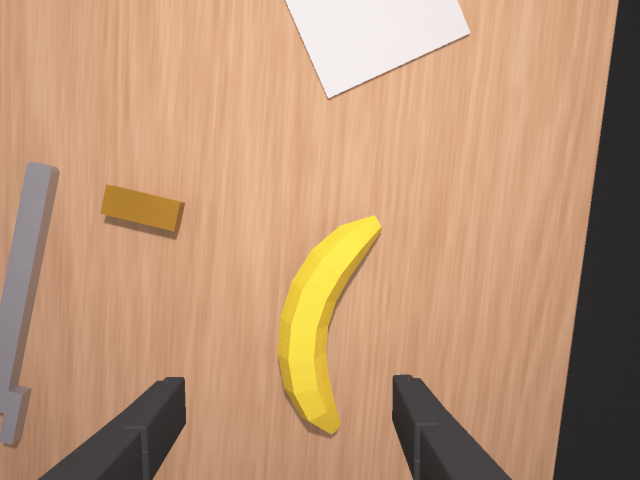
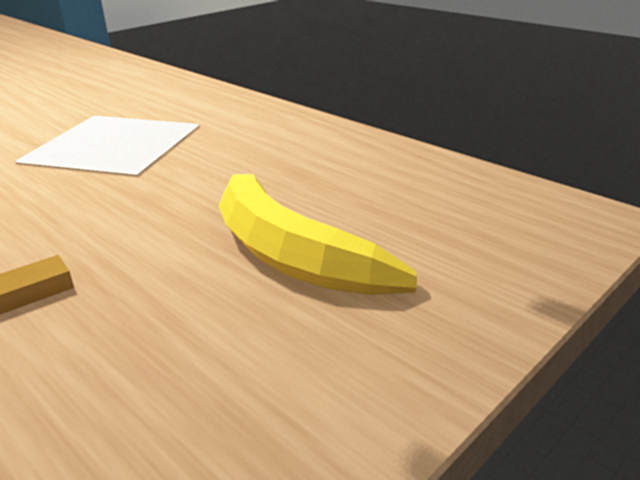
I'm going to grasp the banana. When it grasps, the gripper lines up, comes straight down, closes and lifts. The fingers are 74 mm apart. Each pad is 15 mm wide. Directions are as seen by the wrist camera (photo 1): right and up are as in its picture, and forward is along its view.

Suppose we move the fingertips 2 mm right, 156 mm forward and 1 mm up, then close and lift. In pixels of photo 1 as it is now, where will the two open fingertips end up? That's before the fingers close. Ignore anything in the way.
[257, 317] and [357, 316]

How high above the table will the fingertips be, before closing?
5 mm

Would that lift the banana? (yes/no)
yes
